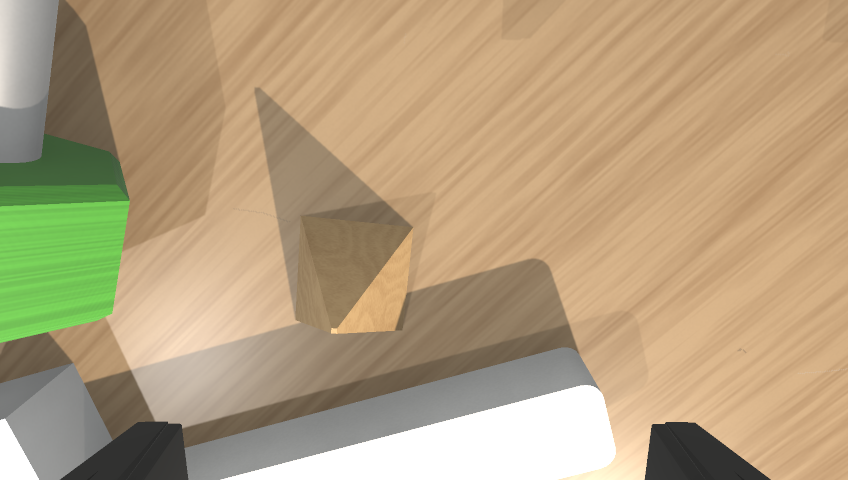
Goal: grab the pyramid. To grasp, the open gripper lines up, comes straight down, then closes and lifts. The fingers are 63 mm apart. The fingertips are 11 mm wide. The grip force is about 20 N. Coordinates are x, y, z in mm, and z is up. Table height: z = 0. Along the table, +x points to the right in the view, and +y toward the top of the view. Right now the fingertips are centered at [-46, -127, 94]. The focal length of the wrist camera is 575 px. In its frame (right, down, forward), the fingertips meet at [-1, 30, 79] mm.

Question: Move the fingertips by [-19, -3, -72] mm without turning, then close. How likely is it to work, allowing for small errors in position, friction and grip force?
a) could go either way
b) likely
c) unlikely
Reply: b

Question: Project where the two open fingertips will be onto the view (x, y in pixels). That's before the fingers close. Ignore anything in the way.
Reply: [221, 292] and [464, 293]

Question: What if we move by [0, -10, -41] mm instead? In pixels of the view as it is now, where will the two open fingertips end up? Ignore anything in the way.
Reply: [268, 372] and [567, 373]

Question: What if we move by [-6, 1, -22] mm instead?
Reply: [199, 374] and [563, 374]
